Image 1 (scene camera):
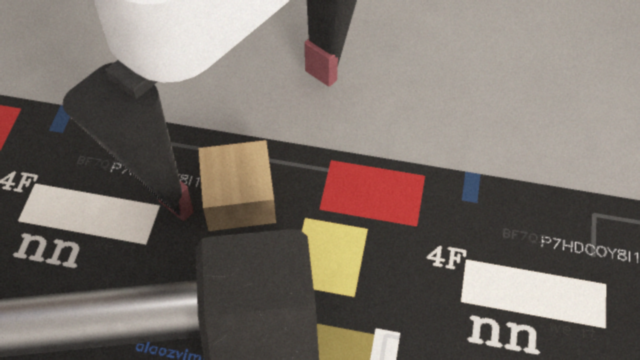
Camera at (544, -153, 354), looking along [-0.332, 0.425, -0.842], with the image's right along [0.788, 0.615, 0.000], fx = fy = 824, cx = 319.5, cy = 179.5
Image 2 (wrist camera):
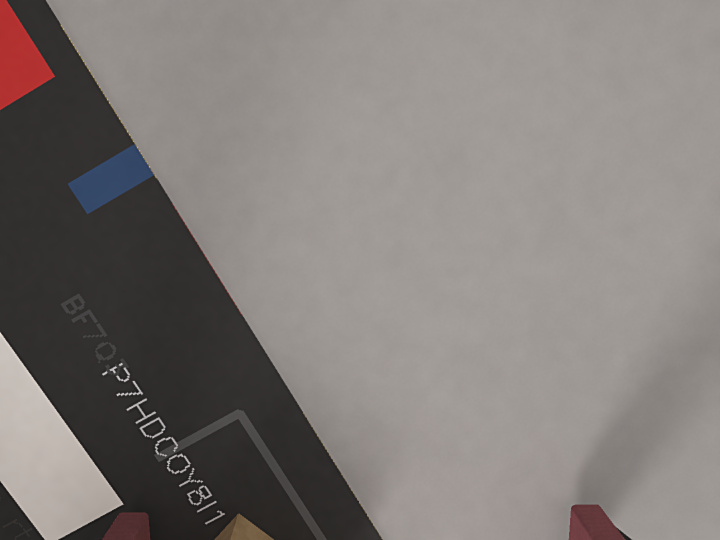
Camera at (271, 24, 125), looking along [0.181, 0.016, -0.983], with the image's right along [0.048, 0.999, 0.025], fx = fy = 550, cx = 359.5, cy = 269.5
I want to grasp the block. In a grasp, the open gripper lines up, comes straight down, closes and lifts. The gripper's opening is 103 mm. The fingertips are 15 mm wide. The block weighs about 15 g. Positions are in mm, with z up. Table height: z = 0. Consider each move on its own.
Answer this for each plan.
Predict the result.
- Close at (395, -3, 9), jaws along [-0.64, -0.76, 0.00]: It's held firmly, and lifts cleanly.
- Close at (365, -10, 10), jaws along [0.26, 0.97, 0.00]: It's held firmly, and lifts cleanly.
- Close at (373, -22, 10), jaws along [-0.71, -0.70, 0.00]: It's held firmly, and lifts cleanly.
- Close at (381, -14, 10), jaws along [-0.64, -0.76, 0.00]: It's held firmly, and lifts cleanly.
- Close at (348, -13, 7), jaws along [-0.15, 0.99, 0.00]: It slips out as the fingers close.
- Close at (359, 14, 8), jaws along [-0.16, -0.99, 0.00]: A finger catches its edge, and pushes it aside.
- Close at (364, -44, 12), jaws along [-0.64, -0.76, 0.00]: A finger hits the block on the way in.
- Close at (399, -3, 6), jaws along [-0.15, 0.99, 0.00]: A finger hits the dumbbell on the way in.
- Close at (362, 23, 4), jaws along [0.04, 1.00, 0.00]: A finger catches its edge, and pushes it aside.
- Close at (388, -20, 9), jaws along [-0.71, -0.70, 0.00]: It's held firmly, and lifts cleanly.
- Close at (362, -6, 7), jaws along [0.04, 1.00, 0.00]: It slips out as the fingers close.
